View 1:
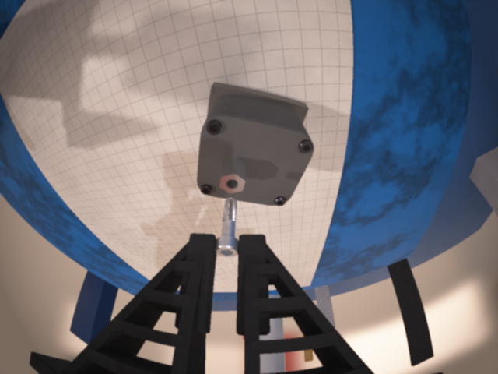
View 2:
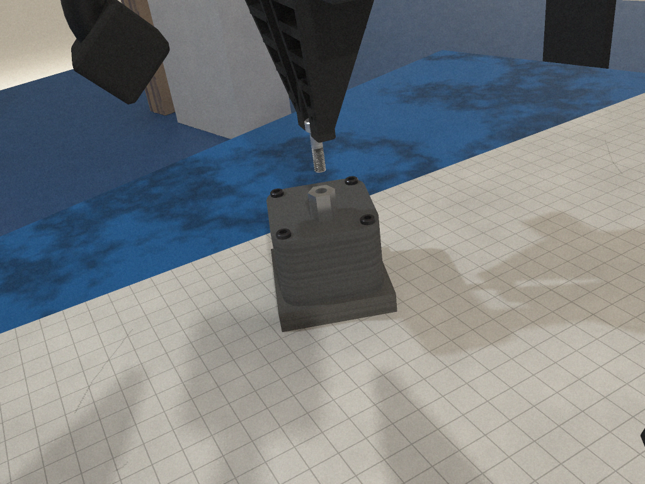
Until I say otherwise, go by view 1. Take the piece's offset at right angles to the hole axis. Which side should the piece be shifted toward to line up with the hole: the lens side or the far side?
the lens side

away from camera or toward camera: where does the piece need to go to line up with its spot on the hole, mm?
toward camera, 0.8 mm
